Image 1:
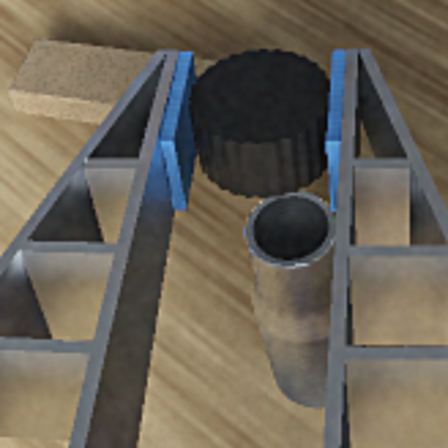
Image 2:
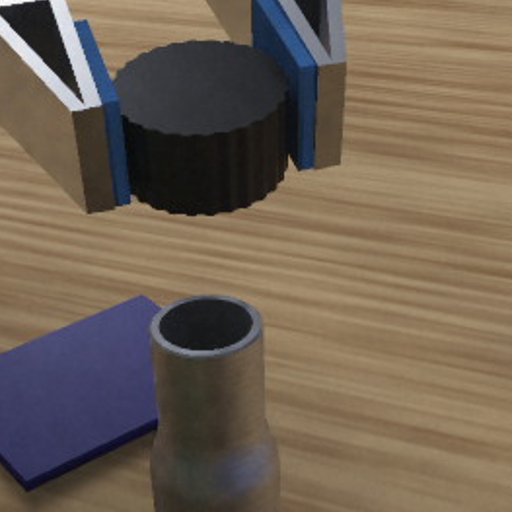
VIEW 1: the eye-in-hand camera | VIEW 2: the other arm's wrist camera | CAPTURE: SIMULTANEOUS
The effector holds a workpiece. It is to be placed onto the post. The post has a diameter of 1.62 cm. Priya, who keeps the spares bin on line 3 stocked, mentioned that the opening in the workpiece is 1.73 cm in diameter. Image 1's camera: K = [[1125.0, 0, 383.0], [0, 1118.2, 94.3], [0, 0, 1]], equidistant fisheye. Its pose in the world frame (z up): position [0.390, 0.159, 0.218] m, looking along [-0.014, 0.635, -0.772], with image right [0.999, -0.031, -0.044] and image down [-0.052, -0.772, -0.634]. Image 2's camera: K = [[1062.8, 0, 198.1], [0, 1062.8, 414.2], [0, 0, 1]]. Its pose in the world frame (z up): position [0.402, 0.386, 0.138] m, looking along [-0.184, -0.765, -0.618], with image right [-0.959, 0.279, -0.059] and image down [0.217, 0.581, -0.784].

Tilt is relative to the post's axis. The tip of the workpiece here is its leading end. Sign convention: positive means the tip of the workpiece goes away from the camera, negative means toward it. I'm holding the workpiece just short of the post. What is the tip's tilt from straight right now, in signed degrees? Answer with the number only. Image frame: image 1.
-8.8
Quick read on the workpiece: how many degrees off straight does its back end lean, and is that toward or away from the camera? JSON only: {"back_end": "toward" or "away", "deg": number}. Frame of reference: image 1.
{"back_end": "away", "deg": 8.8}
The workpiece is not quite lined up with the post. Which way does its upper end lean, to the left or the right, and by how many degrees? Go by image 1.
To the right, 3.8°
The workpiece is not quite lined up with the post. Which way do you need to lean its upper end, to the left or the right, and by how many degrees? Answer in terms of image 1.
To the left, 3.8°
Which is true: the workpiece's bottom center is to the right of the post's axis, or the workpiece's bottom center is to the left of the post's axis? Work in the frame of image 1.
Left
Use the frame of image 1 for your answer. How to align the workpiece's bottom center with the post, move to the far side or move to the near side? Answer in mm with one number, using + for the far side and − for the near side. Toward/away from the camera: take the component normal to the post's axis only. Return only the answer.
0
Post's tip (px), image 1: (290,227)
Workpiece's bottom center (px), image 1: (266,148)
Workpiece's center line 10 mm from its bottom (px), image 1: (261,100)
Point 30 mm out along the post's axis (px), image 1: (268,121)
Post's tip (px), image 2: (205,323)
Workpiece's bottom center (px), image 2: (203,164)
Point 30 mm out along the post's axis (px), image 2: (192,120)
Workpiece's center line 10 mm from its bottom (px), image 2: (199,94)
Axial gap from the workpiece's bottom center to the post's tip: 24 mm
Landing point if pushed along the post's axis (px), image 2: (212,320)
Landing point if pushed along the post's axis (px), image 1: (284,230)
